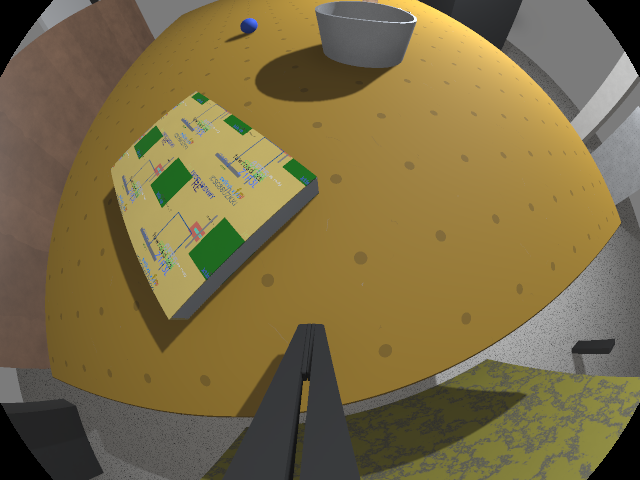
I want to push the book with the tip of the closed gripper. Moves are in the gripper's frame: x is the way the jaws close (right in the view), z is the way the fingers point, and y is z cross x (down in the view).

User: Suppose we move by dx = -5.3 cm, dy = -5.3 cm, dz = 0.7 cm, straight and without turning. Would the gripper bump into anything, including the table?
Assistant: No

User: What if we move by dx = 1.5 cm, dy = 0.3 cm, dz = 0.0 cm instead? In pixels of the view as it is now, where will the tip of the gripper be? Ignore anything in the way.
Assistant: (340, 331)

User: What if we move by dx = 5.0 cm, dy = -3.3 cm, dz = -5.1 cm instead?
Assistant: (470, 356)
